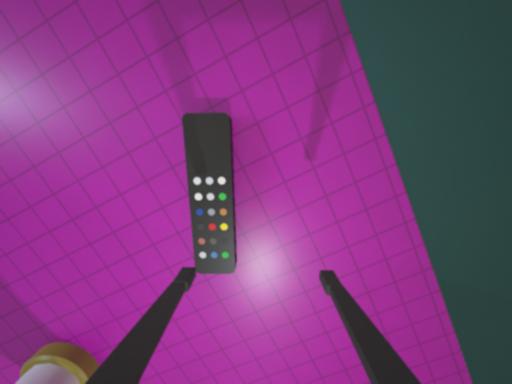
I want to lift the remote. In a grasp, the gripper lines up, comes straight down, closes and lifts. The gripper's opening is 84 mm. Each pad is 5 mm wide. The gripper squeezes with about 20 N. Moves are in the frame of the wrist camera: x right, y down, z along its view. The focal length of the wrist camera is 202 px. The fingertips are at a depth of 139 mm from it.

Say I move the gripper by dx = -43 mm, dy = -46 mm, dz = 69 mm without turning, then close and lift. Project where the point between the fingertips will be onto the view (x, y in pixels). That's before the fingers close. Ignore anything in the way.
(215, 201)

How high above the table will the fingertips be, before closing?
13 mm

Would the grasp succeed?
Yes.

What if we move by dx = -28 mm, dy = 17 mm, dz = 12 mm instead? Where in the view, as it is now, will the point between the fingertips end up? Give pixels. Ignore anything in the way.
(220, 289)

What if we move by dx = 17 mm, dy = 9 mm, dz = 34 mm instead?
(277, 267)

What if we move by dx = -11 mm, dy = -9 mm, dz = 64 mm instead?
(245, 237)

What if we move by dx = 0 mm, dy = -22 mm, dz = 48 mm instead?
(257, 228)

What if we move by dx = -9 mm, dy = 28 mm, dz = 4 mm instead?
(244, 309)

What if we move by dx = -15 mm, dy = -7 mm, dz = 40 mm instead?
(239, 247)

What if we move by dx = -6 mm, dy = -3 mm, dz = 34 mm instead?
(250, 253)

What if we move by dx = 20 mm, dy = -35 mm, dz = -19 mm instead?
(291, 226)
